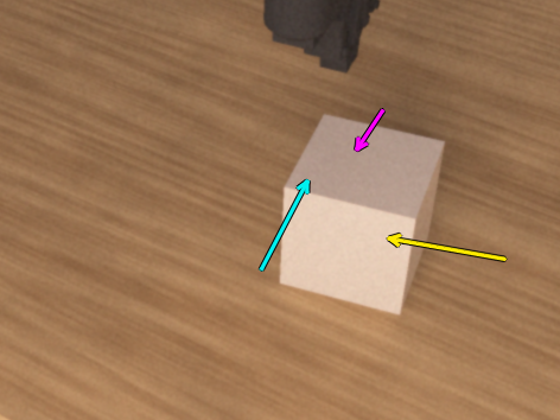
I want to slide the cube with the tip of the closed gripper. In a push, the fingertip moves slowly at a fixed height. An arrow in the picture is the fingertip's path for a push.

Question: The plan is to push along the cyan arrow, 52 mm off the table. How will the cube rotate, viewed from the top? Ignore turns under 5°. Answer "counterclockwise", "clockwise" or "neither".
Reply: clockwise
